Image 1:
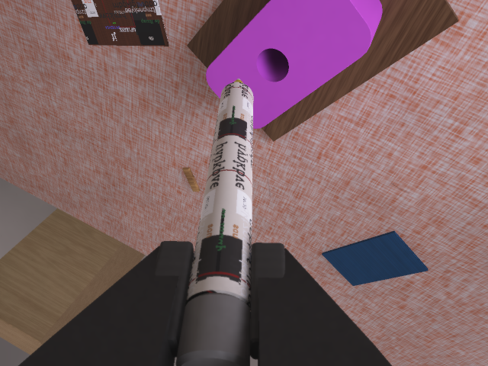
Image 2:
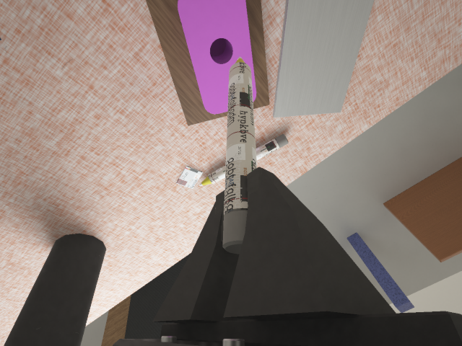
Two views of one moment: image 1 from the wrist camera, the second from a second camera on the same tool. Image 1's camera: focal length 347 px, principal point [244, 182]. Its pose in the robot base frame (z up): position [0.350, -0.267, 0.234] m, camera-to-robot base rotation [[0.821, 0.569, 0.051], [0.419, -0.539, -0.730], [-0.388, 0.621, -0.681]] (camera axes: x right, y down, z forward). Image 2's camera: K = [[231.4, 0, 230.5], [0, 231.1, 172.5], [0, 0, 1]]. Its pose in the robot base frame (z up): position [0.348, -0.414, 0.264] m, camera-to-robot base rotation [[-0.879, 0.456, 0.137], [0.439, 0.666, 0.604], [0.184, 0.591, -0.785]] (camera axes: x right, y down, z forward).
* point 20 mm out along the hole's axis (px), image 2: [225, 56]
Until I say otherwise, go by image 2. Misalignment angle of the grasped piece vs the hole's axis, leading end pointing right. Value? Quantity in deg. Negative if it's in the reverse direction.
11
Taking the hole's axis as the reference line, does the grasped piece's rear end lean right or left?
left
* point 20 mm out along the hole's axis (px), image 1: [260, 80]
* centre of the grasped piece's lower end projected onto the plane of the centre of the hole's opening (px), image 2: [231, 49]
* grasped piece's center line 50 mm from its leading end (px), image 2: [240, 102]
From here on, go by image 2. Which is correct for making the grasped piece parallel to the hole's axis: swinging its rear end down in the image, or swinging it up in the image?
up
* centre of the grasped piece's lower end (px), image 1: [238, 79]
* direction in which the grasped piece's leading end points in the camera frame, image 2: [0.02, -0.82, 0.57]
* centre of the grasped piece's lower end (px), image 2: [240, 57]
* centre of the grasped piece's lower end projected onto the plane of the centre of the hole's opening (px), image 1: [263, 54]
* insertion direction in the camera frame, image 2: [-0.18, -0.59, 0.79]
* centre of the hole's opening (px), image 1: [272, 65]
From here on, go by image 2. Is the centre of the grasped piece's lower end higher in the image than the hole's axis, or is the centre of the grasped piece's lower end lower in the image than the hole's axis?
higher
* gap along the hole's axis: 0.0348 m
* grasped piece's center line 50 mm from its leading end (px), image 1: [233, 134]
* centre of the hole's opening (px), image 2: [221, 51]
